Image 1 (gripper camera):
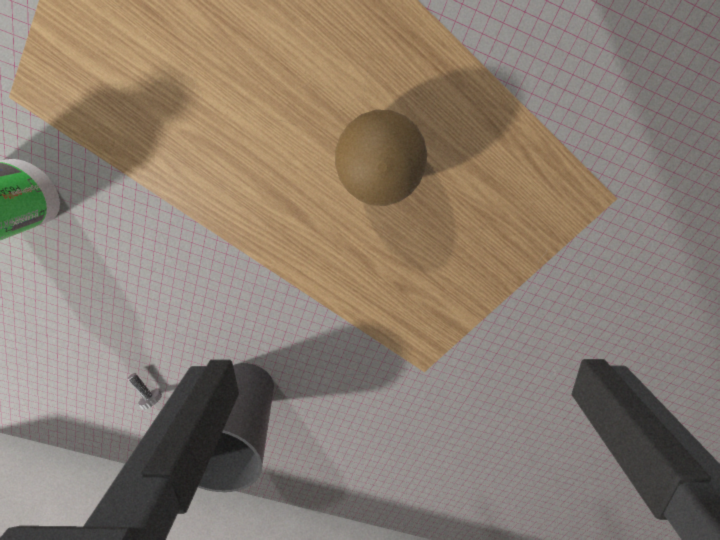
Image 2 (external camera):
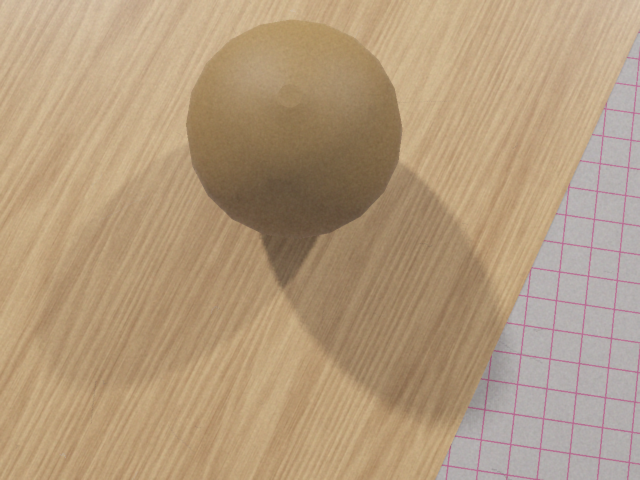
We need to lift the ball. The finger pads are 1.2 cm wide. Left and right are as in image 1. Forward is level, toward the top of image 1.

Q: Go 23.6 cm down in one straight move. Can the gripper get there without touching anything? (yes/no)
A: no
